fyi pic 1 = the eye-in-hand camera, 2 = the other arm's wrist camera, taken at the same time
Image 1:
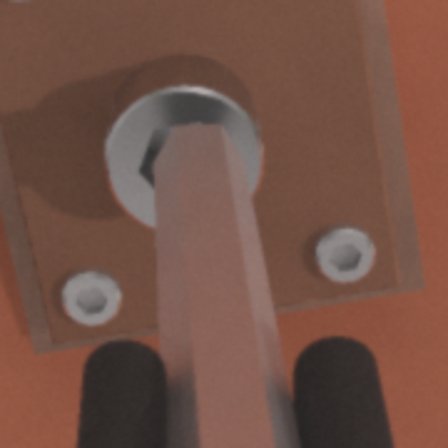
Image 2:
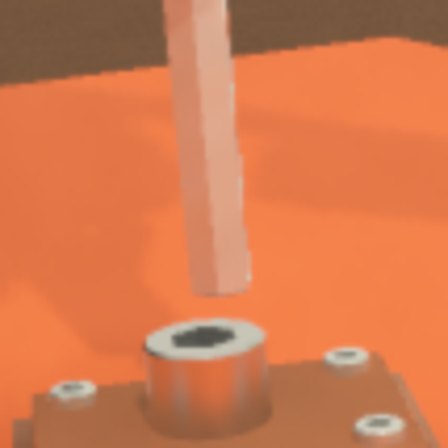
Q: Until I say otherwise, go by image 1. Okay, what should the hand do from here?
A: Twist the gripped object 9 degrees counterclockwise, as seen from its rear end. Shift the gripped object 1.3 mm left and 2.9 mm away from the camera. Then push it straight in.
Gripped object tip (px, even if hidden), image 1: (198, 160)
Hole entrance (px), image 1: (184, 163)
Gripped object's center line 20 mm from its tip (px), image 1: (209, 251)
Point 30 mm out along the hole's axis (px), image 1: (190, 306)
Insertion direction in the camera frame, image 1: [0.00, -0.32, 0.95]
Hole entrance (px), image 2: (203, 337)
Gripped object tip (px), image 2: (221, 288)
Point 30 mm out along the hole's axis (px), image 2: (180, 103)
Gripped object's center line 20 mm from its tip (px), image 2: (207, 132)
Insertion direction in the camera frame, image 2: [0.07, 0.96, 0.27]
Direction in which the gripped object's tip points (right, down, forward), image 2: [0.06, 0.95, 0.29]
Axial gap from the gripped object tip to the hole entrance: 6.5 mm
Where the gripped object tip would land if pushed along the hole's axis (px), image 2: (226, 338)
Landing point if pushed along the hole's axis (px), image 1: (196, 135)
